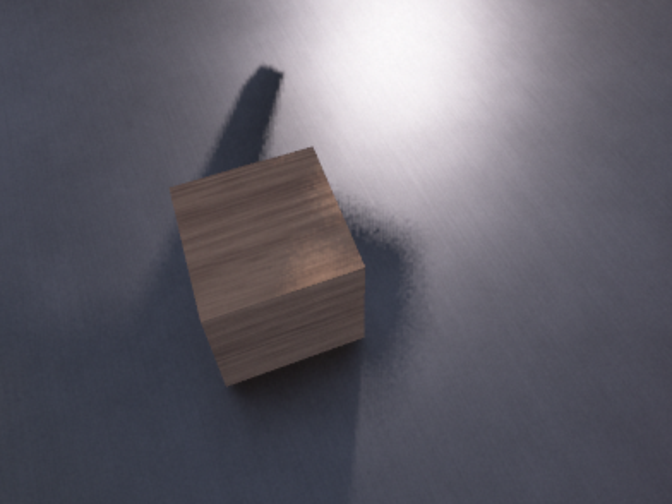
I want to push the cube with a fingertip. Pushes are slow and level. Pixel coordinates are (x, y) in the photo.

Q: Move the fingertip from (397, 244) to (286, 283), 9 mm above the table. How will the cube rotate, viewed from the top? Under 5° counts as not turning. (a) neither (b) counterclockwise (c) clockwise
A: a
